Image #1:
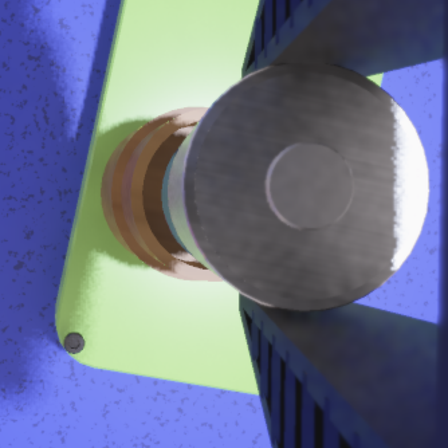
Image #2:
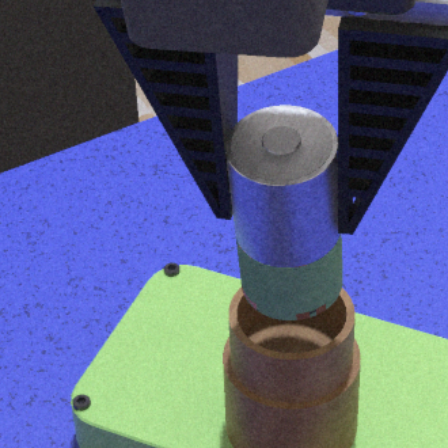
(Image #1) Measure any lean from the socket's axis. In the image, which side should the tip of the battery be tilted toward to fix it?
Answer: Left
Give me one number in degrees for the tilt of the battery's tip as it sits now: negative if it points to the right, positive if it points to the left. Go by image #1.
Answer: -7°
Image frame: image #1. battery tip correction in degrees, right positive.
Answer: -7
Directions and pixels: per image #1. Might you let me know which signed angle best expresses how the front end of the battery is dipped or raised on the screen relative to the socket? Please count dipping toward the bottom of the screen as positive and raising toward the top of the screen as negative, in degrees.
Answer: +2°
